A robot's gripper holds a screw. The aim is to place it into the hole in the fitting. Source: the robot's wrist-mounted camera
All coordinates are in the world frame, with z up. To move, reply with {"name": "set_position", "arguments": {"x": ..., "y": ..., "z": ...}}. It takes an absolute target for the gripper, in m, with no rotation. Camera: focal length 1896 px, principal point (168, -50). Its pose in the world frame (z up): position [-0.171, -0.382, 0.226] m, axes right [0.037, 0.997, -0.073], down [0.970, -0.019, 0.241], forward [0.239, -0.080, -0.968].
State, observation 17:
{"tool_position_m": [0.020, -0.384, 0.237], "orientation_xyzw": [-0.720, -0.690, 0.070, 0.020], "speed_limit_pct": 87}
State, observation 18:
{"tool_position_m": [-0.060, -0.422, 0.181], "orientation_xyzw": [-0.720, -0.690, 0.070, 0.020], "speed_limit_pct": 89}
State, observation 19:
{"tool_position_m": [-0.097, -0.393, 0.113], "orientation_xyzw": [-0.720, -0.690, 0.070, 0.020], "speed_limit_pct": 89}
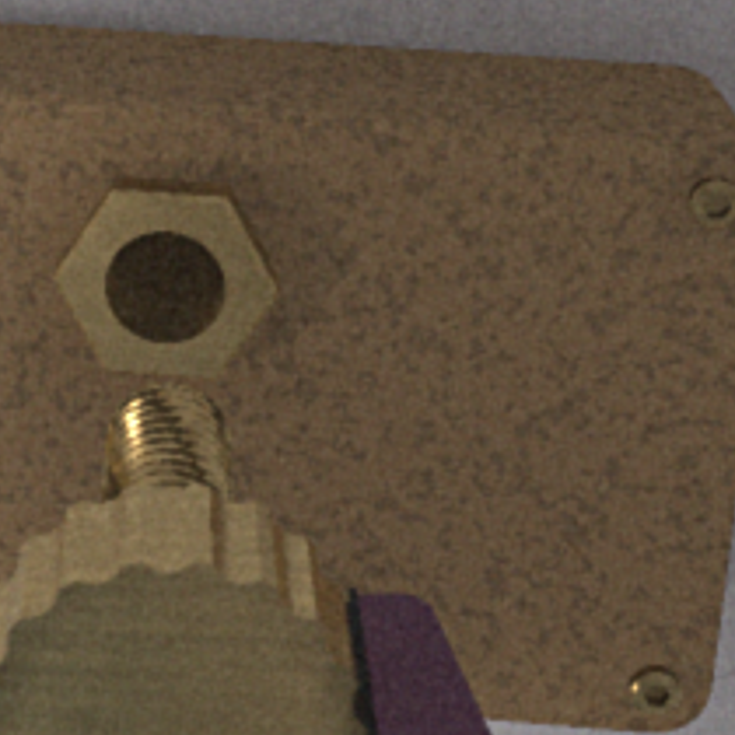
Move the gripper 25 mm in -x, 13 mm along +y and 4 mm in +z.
{"name": "set_position", "arguments": {"x": -0.122, "y": -0.380, "z": 0.117}}
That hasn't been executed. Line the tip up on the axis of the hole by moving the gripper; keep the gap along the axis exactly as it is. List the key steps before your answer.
Now at [-0.097, -0.393, 0.113]
Move by [-0.004, -0.001, 0.000]
x: -0.097 - 0.004 = -0.101
y: -0.393 - 0.001 = -0.394
z: 0.113 + 0.000 = 0.113
Answer: {"name": "set_position", "arguments": {"x": -0.101, "y": -0.394, "z": 0.113}}
